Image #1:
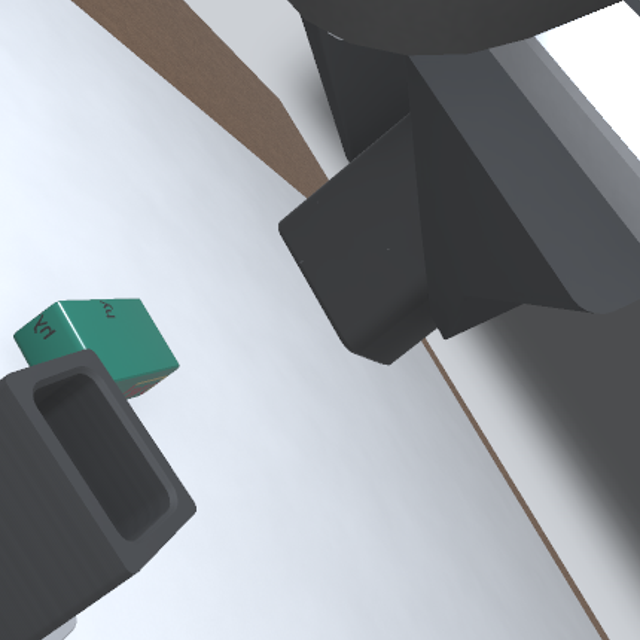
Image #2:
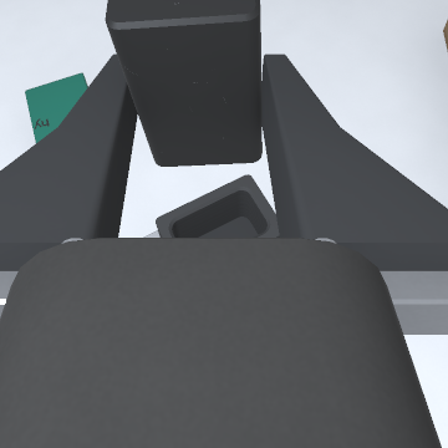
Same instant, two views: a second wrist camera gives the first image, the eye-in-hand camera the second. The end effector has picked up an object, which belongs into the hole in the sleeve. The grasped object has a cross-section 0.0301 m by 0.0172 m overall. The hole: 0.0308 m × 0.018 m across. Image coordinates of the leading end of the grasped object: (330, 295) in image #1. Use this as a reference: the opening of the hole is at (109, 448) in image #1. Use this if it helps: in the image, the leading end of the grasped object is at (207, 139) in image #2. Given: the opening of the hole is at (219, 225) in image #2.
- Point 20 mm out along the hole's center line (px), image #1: (196, 386)
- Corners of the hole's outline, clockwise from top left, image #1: (30, 389), (91, 367), (179, 500), (131, 545)
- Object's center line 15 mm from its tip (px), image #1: (394, 243)
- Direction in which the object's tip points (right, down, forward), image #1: [-0.77, 0.63, 0.12]
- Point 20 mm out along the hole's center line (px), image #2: (217, 198)
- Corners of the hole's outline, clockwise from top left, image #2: (168, 223), (245, 185), (271, 227), (190, 268)
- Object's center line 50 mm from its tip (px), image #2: (187, 20)
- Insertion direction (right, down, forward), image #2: [0.07, 0.62, 0.78]
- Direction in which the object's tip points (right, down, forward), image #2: [0.10, 0.58, 0.81]
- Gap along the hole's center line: 48.1 mm
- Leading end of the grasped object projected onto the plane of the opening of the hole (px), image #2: (215, 213)
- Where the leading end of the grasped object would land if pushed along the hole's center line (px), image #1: (125, 443)

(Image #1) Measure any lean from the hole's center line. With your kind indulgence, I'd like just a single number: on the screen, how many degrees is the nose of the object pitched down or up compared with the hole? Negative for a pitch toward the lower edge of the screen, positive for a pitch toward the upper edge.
-3.0°

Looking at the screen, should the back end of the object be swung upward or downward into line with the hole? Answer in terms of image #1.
downward

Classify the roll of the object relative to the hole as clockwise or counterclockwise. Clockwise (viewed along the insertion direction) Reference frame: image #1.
Clockwise

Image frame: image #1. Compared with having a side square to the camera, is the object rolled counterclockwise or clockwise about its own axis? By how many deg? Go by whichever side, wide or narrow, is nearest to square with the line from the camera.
Clockwise, 29.8°

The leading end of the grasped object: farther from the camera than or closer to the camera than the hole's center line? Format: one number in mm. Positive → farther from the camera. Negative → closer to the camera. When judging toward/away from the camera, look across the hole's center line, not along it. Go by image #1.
4.5

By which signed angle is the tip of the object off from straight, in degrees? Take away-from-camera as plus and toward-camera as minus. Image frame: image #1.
+1.6°
